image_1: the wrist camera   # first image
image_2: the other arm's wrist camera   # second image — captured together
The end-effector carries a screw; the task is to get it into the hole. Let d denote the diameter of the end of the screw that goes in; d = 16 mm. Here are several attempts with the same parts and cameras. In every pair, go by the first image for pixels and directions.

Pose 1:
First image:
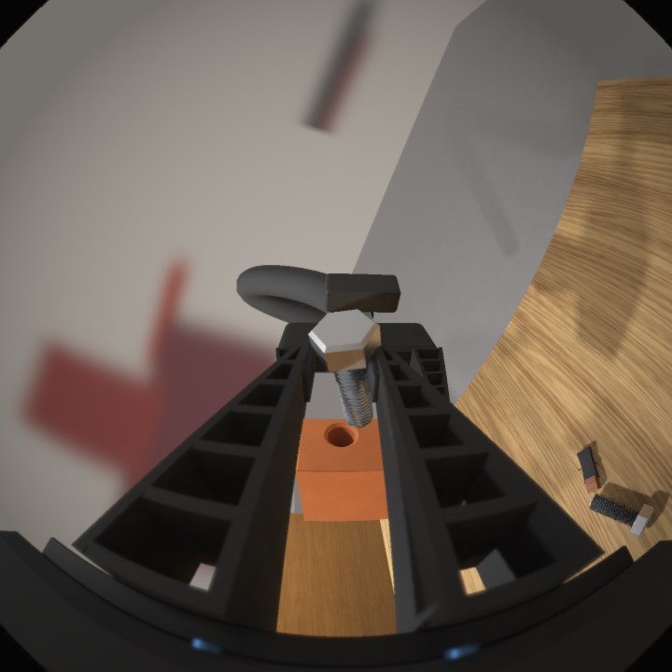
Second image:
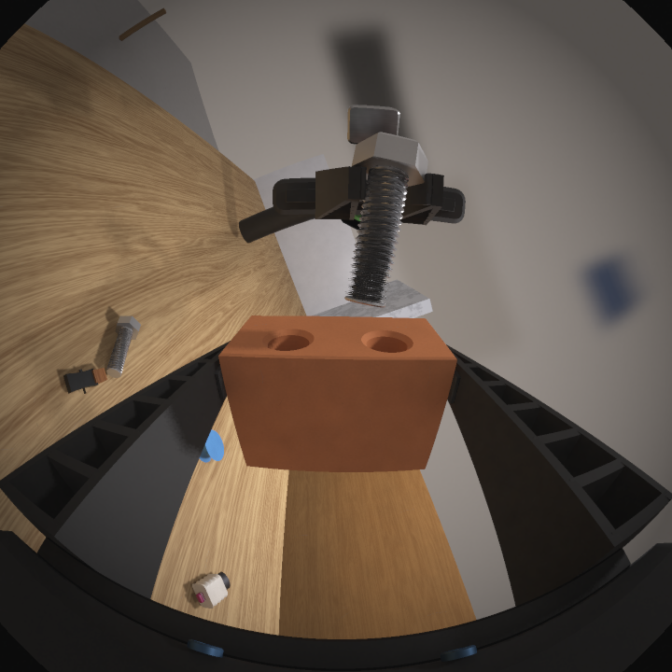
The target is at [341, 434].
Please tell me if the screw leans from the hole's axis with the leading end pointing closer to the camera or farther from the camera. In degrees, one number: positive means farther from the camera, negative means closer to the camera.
13.4
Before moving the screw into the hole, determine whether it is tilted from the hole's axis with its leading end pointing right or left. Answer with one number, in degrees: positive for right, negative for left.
8.7
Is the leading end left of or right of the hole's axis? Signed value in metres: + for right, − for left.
0.0096
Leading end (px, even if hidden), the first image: [359, 416]
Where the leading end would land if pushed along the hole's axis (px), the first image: [357, 434]
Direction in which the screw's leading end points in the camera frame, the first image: [0.16, 0.77, 0.62]

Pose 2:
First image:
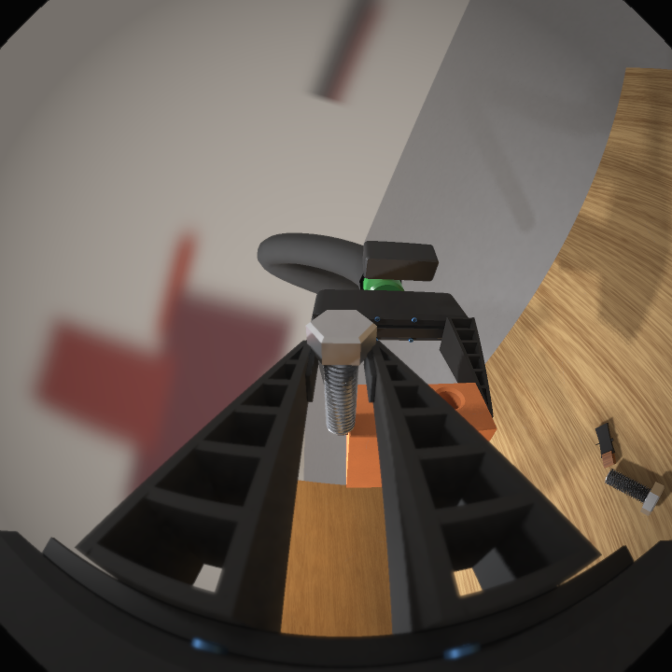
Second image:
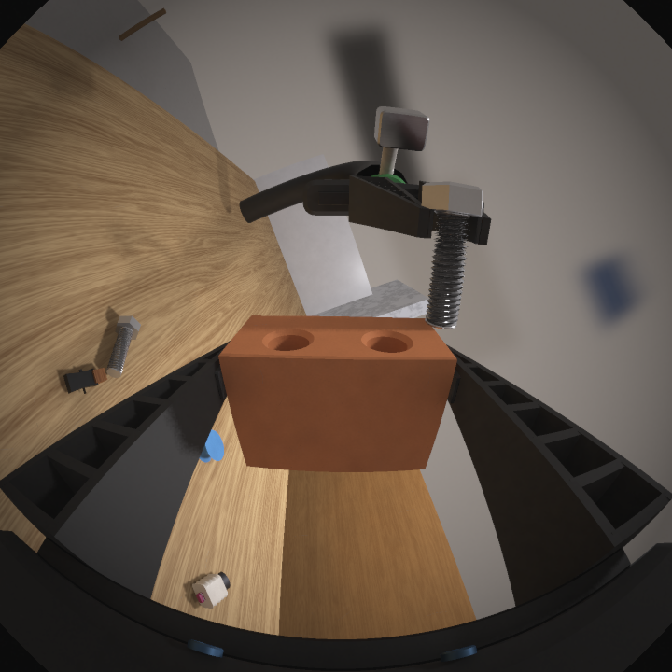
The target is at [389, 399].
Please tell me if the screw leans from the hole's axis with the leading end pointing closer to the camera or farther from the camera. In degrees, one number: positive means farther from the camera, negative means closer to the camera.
0.0
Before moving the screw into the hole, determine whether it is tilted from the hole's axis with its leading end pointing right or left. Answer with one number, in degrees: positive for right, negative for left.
0.0
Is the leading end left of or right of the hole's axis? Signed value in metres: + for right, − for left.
-0.0262
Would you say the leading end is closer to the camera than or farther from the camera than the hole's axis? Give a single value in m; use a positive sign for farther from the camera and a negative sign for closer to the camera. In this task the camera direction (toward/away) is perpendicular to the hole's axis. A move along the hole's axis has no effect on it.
-0.0226
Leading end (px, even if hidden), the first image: [340, 424]
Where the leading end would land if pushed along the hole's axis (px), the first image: [340, 424]
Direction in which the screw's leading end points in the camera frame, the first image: [0.00, 0.84, 0.54]

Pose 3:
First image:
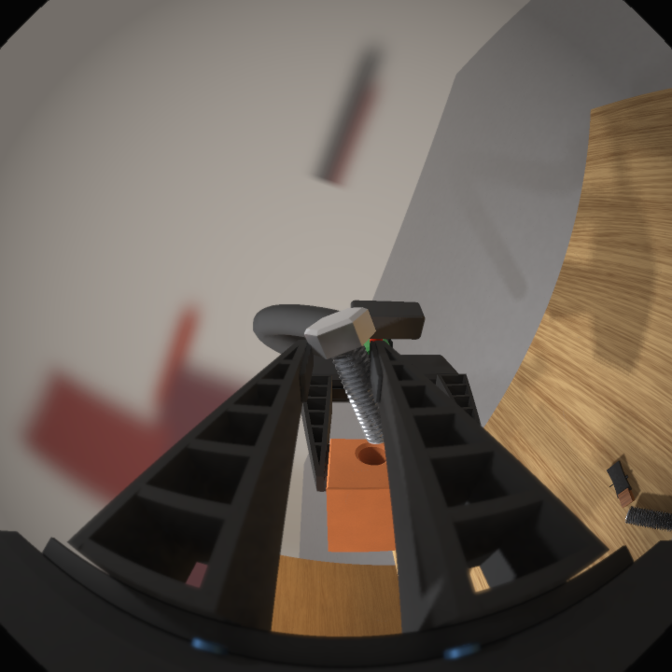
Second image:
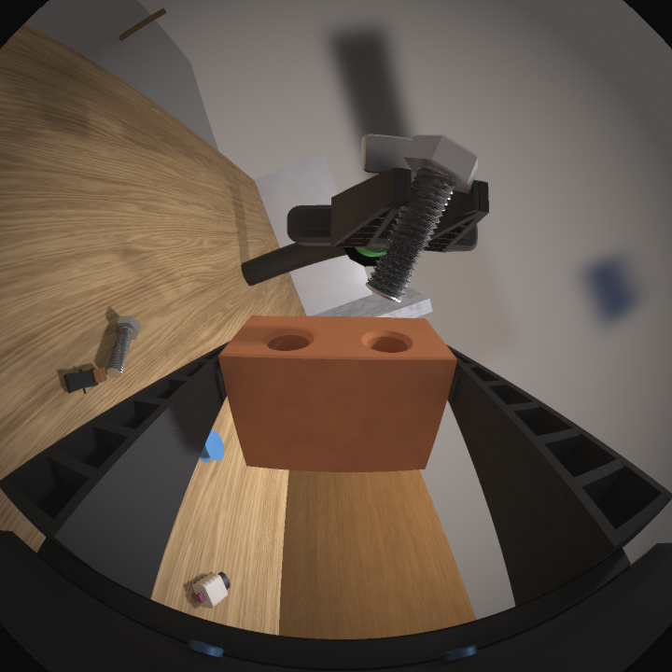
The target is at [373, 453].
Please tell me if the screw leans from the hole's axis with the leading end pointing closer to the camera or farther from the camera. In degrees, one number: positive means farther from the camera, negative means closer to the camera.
4.3
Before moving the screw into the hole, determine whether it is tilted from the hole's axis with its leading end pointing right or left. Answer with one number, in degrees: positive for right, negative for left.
21.6
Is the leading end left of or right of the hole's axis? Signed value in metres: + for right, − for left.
0.0031
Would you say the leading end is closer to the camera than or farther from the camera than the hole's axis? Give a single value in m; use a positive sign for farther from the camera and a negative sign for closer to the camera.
-0.0056
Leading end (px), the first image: [381, 434]
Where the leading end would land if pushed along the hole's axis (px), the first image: [378, 460]
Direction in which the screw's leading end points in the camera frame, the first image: [0.37, 0.90, 0.25]

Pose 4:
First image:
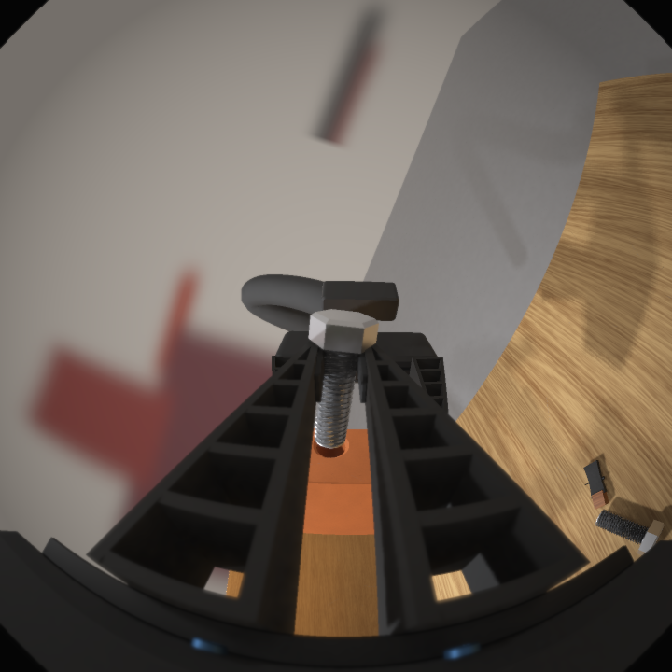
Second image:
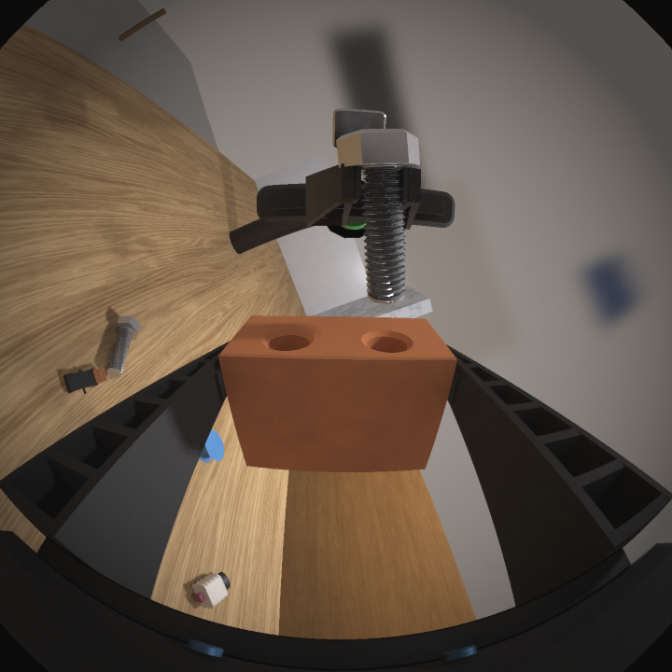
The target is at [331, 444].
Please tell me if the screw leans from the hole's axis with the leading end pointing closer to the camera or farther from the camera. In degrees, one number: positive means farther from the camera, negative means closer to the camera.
-7.8
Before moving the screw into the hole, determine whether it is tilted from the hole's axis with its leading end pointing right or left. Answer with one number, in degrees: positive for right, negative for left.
-6.6
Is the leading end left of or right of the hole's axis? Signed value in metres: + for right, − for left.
-0.0006
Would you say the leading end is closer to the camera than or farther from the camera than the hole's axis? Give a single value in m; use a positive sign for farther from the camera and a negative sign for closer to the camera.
-0.0103
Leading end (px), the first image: [329, 439]
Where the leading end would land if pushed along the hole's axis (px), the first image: [330, 458]
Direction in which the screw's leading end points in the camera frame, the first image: [-0.11, 0.96, 0.27]

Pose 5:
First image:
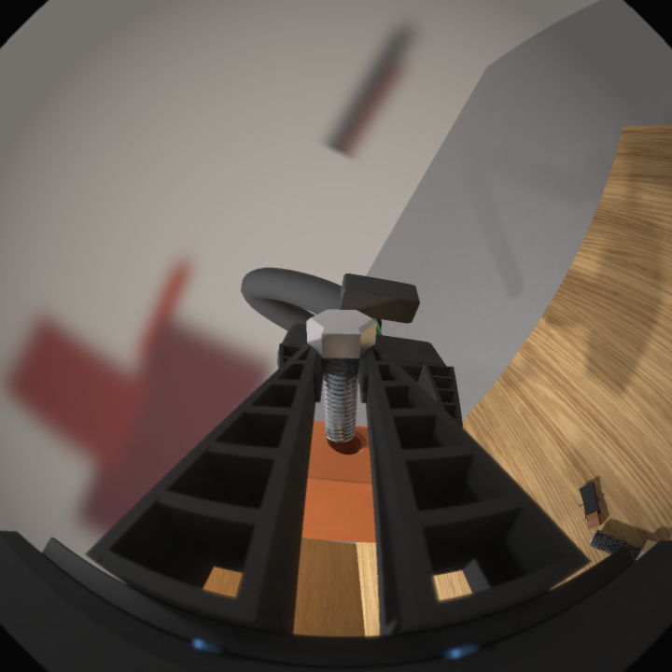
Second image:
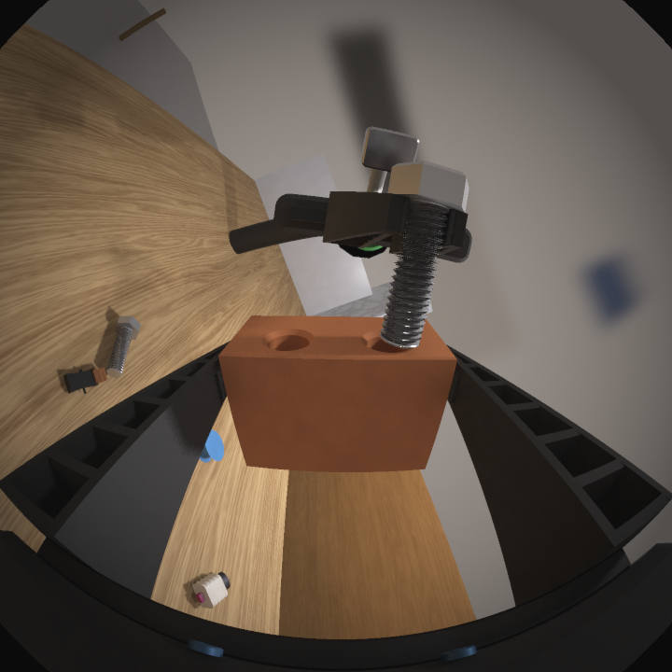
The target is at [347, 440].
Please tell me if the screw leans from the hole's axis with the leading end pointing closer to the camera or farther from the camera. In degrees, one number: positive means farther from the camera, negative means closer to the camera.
3.5
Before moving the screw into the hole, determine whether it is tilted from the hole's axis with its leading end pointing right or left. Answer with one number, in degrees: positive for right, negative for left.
7.5
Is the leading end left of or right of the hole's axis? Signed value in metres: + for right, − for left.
-0.0043
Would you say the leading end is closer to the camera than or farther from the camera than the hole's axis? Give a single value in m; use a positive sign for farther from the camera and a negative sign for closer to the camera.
0.0033
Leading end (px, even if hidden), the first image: [340, 432]
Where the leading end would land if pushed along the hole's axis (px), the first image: [339, 435]
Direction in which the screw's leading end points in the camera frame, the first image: [0.00, 0.92, 0.40]
